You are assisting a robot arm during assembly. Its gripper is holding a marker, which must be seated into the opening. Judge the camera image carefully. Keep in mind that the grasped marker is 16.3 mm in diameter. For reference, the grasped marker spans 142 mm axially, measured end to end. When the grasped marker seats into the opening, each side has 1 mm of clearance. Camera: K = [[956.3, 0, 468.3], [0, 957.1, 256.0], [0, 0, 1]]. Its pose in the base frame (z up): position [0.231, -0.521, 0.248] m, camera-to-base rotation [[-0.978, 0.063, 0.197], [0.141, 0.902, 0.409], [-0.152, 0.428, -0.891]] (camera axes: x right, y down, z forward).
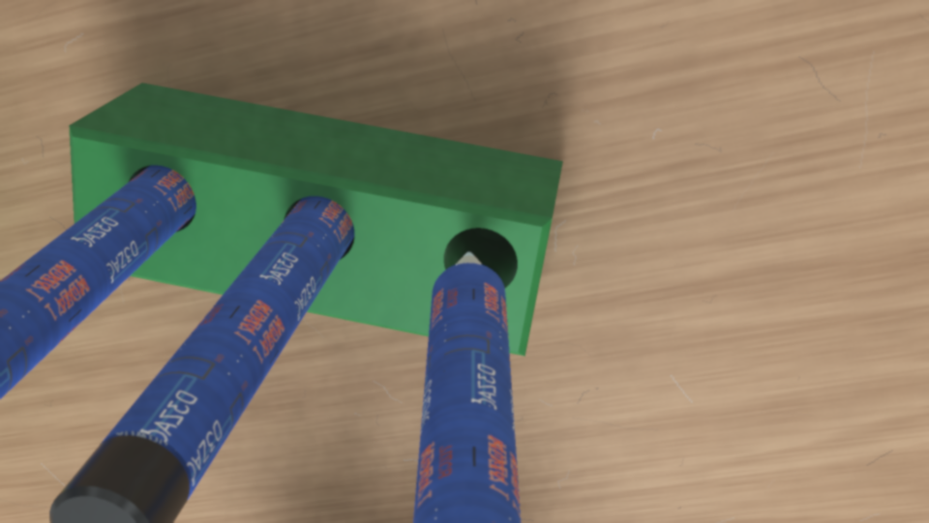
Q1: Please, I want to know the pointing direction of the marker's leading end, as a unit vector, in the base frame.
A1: [0.15, -0.01, -0.99]
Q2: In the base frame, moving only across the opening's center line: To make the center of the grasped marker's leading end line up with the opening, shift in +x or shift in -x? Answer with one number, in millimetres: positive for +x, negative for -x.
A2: -2
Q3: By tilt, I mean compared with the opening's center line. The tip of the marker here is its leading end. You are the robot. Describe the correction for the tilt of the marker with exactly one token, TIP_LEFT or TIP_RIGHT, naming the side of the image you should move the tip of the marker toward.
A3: TIP_RIGHT
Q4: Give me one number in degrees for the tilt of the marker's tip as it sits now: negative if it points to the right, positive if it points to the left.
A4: +8°
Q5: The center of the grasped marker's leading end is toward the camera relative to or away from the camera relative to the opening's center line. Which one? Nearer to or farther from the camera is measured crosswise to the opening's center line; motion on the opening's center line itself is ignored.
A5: toward
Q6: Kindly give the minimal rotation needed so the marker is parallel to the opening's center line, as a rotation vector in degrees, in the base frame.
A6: [1, 9, 0]
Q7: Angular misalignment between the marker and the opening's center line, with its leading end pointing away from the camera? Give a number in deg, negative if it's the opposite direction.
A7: 3
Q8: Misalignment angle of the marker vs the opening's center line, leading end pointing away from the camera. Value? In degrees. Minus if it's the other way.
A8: 3
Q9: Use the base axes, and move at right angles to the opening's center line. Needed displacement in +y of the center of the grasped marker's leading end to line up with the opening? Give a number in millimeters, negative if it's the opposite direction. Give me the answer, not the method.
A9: 3
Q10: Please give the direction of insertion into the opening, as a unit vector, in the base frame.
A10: [0.00, 0.00, -1.00]
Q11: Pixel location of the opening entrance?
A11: (480, 262)
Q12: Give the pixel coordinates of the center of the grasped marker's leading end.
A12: (469, 255)
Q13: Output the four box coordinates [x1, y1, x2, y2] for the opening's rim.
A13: [443, 227, 517, 295]
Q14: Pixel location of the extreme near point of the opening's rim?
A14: (491, 229)
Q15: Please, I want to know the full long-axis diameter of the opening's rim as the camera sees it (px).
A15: 75 px
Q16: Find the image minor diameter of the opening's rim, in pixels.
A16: 66 px
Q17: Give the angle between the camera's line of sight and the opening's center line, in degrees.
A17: 27°
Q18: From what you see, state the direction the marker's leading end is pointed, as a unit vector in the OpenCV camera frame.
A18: [0.00, -0.43, 0.90]
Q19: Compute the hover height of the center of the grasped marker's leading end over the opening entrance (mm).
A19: 2 mm
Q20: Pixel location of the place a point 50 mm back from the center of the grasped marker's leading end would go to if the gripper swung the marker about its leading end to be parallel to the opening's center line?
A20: (429, 365)
